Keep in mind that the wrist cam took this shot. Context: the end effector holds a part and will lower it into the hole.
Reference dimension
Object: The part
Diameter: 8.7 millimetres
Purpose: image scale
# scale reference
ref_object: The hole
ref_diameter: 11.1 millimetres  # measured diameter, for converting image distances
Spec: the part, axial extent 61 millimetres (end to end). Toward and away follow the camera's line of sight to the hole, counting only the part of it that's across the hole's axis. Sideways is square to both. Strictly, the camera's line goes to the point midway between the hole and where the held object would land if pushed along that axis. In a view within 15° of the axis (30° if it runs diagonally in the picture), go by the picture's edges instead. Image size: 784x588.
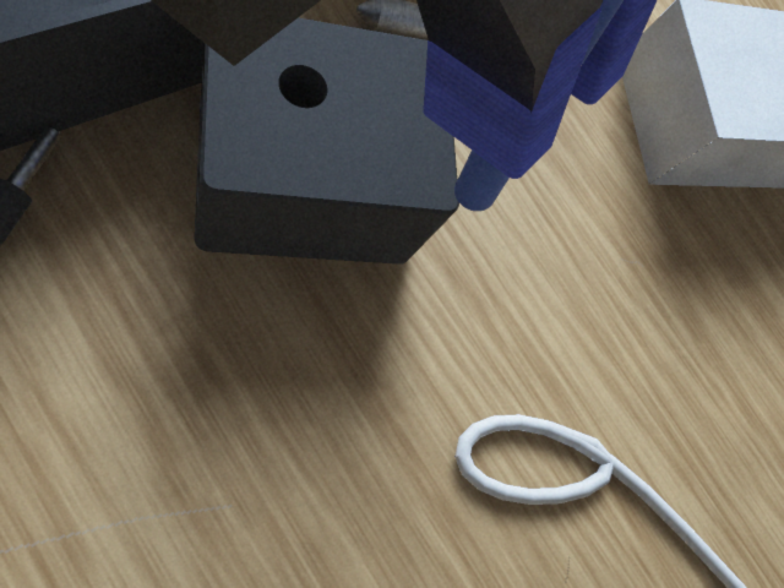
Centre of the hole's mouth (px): (303, 86)
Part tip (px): (475, 191)
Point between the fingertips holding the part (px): (524, 93)
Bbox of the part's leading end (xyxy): [454, 172, 496, 211]
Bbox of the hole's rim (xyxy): [278, 64, 327, 108]
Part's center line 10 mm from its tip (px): (488, 168)
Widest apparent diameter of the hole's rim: 51 px
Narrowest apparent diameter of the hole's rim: 41 px
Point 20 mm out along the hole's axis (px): (322, 27)
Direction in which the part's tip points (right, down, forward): [-0.12, 0.29, 0.95]
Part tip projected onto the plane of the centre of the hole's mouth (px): (444, 223)
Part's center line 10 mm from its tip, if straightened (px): (497, 168)
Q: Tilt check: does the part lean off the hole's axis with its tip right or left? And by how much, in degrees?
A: Right, 9.2°
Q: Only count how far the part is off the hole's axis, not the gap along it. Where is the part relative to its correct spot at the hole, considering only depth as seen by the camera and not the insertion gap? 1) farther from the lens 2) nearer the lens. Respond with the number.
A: 2
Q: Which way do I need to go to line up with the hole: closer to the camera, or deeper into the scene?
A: Deeper into the scene.
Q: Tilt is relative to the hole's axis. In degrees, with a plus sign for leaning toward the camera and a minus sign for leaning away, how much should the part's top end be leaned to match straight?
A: -5.4°
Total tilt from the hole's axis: 10.6°
